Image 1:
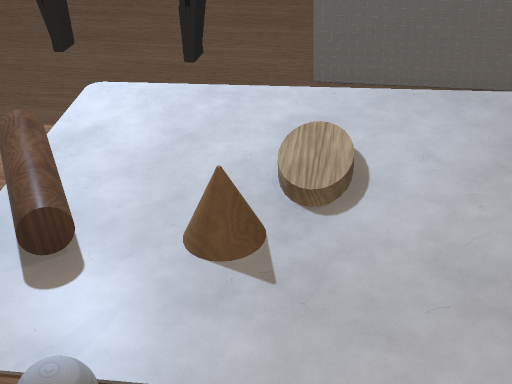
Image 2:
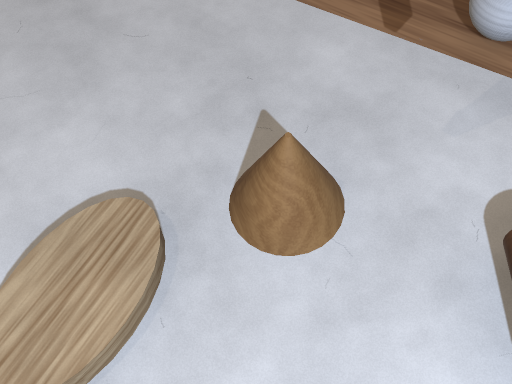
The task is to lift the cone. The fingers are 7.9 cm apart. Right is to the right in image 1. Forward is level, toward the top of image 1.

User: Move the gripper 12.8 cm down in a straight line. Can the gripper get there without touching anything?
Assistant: No
